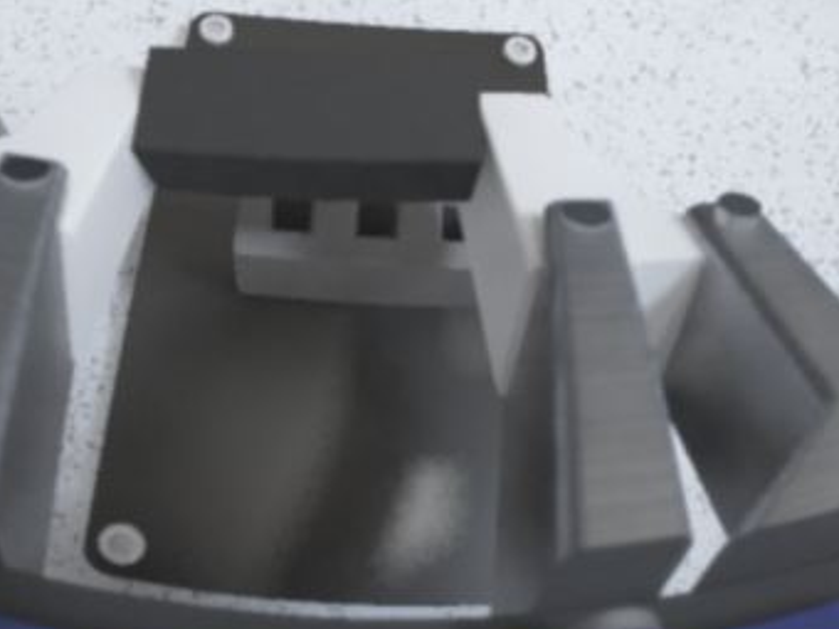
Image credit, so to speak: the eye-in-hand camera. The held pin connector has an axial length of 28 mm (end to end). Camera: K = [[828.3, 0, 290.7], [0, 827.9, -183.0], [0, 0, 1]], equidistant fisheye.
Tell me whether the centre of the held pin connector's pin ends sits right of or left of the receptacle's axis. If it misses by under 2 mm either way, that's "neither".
left
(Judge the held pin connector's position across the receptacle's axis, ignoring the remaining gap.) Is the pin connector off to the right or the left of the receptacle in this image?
The left
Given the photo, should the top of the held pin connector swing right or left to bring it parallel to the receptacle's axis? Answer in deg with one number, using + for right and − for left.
5
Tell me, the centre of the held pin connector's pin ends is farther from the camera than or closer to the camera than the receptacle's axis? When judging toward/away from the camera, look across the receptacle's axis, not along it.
farther
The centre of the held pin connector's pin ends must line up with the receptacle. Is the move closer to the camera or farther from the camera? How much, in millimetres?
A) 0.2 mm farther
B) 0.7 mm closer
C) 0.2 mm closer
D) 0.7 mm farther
B
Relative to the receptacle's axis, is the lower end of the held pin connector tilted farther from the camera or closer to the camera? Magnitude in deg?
farther, 7°
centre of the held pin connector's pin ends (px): (322, 189)
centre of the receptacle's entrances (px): (377, 217)
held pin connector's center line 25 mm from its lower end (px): (309, 116)
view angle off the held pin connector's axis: 19°
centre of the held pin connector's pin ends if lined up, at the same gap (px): (381, 204)
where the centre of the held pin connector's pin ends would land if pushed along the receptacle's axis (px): (320, 203)
